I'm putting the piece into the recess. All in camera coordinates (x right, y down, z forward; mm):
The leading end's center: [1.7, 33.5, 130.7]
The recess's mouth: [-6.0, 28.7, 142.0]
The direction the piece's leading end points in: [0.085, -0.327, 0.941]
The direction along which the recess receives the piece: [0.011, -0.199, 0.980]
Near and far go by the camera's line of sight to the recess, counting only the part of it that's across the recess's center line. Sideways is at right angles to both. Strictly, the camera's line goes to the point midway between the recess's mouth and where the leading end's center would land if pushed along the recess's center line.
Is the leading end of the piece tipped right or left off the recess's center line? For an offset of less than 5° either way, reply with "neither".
neither
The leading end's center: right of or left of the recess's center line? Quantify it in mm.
8 mm right
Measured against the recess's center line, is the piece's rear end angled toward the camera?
no
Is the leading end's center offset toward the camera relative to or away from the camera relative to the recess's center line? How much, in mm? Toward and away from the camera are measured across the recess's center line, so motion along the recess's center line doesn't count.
2 mm away
